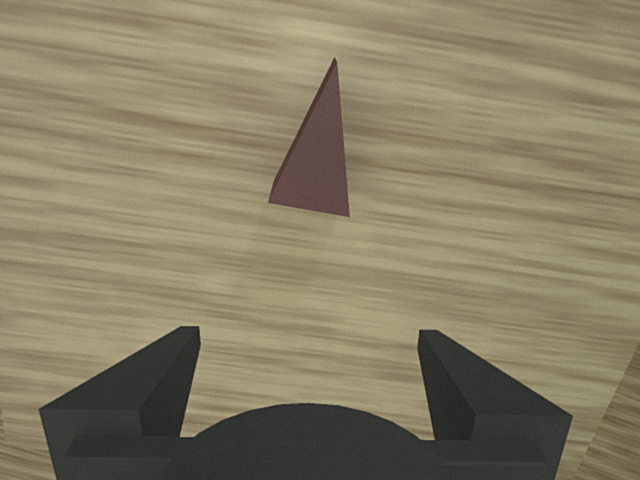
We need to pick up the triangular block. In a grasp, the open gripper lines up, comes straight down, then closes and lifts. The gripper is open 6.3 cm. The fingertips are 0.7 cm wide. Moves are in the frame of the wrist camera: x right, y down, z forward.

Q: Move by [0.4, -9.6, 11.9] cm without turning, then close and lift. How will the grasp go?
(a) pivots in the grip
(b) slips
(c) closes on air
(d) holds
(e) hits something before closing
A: d
